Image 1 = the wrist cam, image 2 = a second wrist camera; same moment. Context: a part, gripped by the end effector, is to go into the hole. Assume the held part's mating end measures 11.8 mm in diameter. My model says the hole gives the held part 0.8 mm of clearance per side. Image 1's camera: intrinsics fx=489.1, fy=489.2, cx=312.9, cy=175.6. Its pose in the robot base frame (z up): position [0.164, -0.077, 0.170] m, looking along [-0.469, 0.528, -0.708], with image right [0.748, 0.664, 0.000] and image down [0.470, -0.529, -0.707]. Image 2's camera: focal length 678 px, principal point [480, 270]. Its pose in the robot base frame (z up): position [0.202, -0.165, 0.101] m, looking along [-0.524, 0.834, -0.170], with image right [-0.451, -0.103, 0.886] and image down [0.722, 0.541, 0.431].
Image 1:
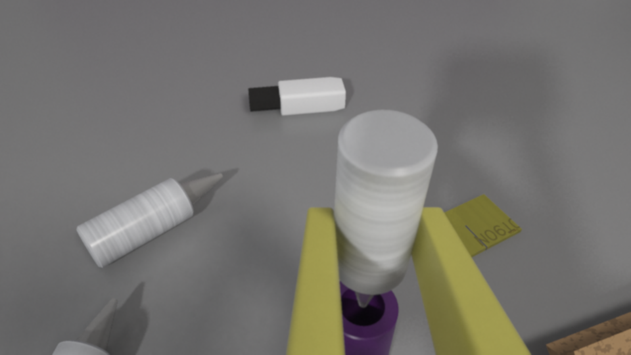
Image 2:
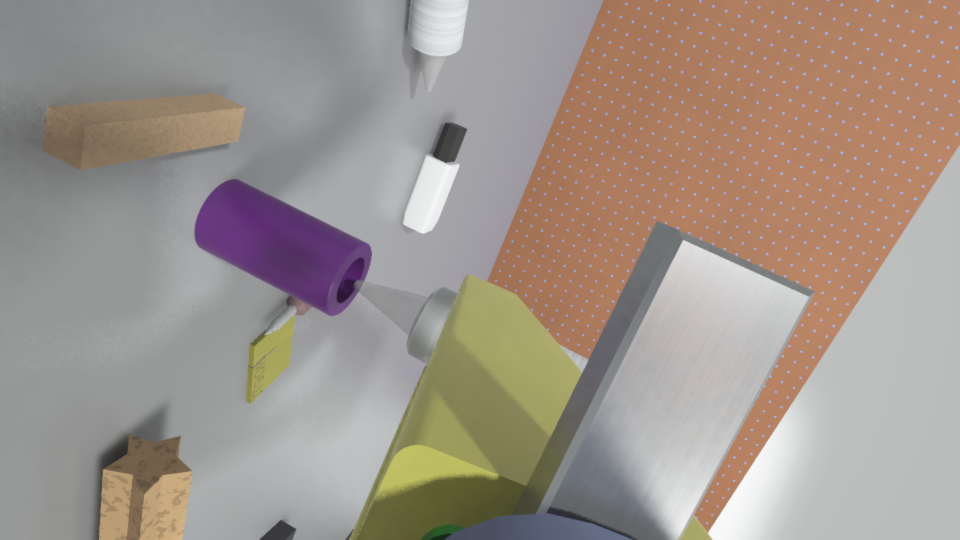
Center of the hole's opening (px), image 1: [362, 305]
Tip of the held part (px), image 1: [362, 303]
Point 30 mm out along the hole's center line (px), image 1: [370, 243]
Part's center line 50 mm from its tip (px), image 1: [380, 185]
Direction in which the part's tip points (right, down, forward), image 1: [-0.01, 0.70, 0.71]
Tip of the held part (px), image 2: [356, 283]
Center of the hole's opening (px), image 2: [350, 280]
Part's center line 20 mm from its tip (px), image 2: [422, 318]
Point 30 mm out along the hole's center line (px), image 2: [451, 331]
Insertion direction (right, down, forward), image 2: [-0.89, -0.43, 0.17]
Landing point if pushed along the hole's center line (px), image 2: [349, 280]
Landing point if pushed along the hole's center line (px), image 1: [362, 307]
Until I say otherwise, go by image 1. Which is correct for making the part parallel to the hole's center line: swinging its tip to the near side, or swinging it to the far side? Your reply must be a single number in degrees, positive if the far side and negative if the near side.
-0.5
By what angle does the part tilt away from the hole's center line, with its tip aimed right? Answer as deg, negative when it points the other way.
-0.4
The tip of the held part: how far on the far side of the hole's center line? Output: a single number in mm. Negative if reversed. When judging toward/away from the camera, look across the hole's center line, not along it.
-0.6
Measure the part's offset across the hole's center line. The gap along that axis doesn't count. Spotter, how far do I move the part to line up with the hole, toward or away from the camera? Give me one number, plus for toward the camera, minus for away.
-0.6 mm
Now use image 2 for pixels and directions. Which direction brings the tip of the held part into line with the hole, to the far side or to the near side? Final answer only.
Far side
